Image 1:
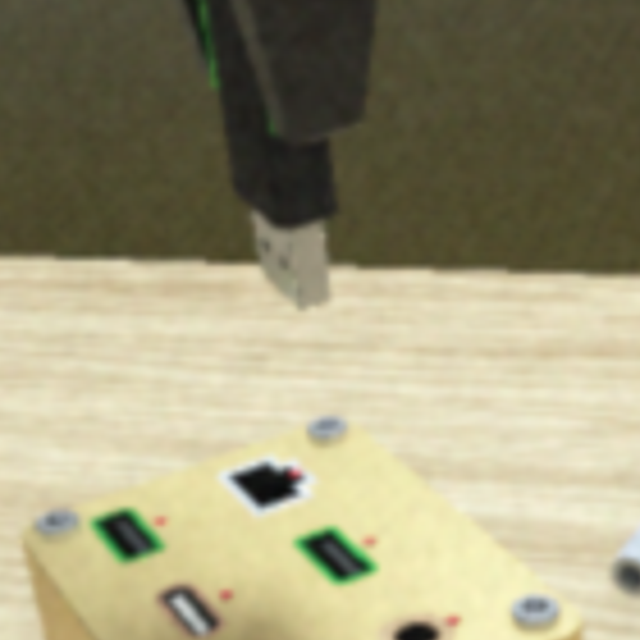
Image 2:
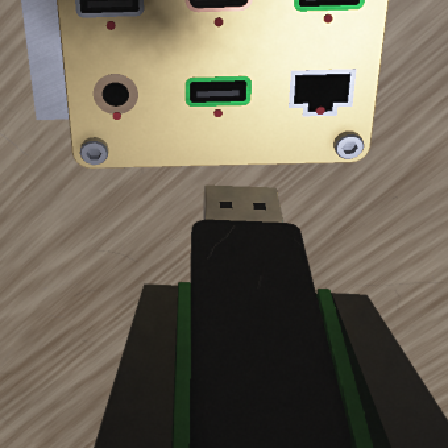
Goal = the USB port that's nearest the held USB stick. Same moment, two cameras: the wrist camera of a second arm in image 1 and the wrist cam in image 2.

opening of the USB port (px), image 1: (335, 555)
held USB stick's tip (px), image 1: (296, 288)
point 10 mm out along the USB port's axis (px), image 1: (327, 494)
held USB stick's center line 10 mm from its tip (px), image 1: (287, 217)
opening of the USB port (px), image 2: (218, 91)
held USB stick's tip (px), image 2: (239, 196)
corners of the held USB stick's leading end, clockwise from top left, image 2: (204, 184), (277, 186), (274, 209), (203, 206)
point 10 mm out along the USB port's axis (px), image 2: (222, 112)
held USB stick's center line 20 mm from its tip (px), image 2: (248, 279)
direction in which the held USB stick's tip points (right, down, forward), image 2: [0.07, -0.40, 0.91]
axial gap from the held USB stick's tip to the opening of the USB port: 41.0 mm
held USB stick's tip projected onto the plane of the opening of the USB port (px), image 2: (218, 90)
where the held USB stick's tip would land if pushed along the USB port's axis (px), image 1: (332, 555)

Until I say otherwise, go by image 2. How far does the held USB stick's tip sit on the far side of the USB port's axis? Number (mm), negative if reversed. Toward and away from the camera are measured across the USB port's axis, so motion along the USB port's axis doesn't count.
-0.3

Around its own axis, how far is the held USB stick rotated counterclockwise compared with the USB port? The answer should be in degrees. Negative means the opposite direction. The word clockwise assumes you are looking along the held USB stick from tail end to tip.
-2

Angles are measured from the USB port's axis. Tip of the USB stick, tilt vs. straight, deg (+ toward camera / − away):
-2°

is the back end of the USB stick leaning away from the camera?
no

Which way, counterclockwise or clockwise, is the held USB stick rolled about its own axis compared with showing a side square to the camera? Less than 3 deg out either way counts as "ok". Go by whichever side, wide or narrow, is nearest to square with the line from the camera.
clockwise

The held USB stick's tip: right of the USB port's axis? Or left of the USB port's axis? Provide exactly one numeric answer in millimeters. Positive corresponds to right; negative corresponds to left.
0.2

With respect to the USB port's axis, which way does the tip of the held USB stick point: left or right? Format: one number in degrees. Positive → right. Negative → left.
3

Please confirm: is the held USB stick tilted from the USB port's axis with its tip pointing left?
no
